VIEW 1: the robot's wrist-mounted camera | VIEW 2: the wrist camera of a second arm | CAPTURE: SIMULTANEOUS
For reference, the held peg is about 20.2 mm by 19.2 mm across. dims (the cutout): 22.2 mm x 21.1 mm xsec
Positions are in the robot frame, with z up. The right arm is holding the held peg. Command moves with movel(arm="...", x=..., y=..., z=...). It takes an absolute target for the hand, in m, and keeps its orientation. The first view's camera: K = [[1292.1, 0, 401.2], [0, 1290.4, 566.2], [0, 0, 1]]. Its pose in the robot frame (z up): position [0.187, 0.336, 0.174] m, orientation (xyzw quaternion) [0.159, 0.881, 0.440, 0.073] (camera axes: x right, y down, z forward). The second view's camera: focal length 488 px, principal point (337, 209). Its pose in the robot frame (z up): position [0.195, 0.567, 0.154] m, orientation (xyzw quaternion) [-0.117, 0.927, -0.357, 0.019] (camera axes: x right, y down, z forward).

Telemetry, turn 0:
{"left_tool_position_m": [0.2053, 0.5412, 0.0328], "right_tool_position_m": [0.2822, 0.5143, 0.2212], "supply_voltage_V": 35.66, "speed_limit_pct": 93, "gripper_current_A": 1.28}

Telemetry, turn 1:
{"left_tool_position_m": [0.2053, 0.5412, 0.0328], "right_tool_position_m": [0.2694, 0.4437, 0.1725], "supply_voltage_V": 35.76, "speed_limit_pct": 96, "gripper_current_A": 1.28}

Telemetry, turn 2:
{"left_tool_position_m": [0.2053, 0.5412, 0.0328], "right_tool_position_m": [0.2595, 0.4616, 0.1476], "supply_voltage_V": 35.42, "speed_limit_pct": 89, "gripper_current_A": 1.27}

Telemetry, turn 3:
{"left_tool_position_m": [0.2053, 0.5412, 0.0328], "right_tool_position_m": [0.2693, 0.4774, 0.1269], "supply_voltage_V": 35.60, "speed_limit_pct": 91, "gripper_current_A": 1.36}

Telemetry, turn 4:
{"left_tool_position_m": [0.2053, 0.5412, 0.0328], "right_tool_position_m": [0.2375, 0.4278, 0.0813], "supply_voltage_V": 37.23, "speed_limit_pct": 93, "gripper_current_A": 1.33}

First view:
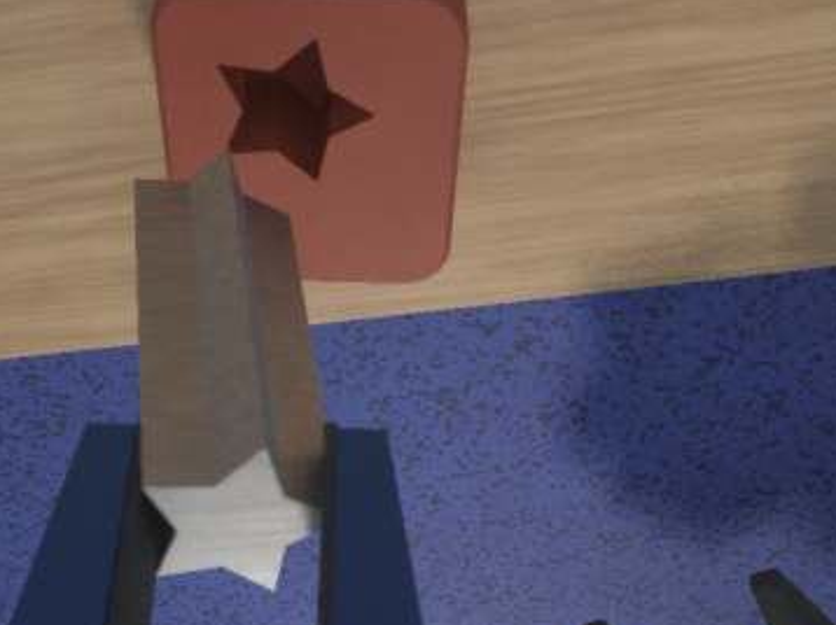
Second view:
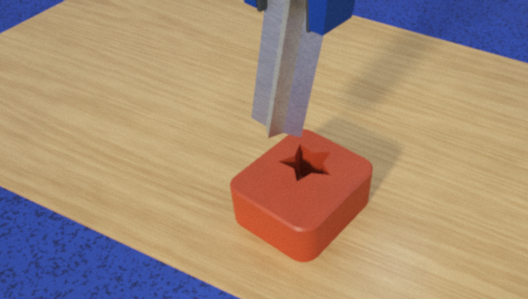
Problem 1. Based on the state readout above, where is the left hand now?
[0.2053, 0.5412, 0.0328]

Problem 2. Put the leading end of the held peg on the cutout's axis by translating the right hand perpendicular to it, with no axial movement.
movel(arm="right", x=0.2266, y=0.4277, z=0.0813)

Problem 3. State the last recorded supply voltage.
37.23 V

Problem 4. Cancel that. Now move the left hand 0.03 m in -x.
movel(arm="left", x=0.1753, y=0.5412, z=0.0328)

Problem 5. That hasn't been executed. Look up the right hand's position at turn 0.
[0.2822, 0.5143, 0.2212]
